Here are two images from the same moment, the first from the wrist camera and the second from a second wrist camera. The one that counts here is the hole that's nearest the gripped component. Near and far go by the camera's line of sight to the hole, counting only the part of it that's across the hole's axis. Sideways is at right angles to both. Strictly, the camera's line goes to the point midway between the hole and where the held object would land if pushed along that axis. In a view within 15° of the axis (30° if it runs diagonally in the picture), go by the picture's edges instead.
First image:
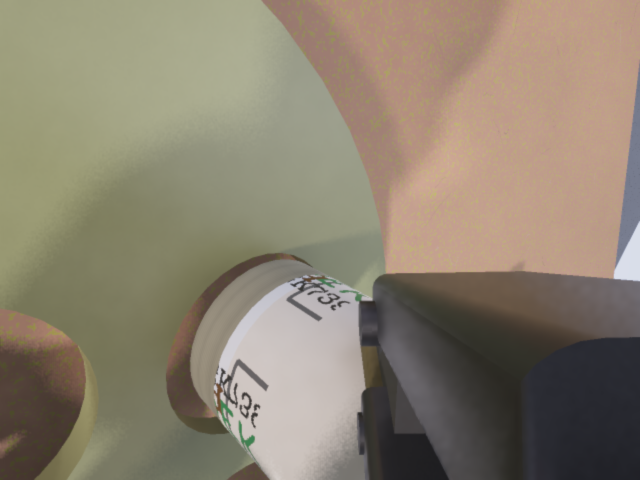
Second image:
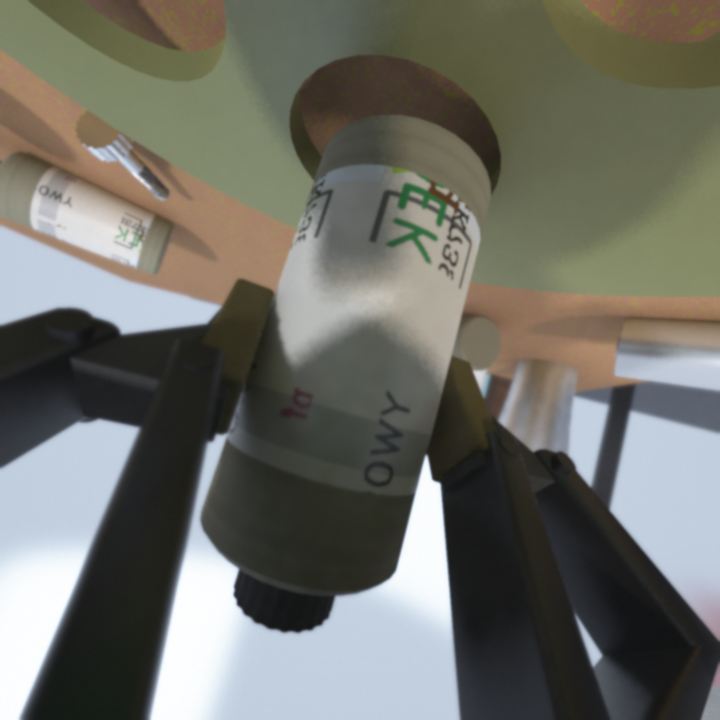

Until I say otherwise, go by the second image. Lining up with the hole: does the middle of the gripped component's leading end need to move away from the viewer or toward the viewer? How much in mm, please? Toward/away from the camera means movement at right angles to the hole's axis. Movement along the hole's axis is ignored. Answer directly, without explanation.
Toward, 1.3 mm
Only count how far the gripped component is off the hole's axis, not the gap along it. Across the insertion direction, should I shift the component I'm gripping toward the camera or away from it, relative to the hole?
I should shift it toward the camera.
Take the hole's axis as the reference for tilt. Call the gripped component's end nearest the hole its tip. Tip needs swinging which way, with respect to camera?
Toward the camera.
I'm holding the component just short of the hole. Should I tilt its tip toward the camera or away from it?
Toward the camera.
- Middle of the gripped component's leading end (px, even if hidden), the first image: [263, 333]
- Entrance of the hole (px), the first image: [258, 344]
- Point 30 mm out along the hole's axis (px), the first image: [337, 403]
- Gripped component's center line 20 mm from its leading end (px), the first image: [312, 372]
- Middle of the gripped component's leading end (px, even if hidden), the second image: [404, 187]
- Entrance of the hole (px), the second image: [390, 168]
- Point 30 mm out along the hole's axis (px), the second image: [356, 278]
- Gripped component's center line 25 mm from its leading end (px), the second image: [378, 275]
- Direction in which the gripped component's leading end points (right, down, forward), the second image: [0.28, -0.95, 0.14]
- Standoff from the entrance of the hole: 2.6 mm
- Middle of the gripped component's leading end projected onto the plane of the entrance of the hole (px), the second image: [407, 178]
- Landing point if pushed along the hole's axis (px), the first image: [257, 329]
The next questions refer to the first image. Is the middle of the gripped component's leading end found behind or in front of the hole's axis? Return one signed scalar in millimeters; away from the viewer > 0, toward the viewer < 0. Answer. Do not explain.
-3.9
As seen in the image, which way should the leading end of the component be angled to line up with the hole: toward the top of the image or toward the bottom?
bottom
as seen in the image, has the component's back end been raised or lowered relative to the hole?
it's been lowered.
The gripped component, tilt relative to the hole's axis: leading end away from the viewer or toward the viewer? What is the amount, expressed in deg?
Away, 1.1 deg
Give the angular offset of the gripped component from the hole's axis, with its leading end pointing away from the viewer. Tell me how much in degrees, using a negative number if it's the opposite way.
1.1
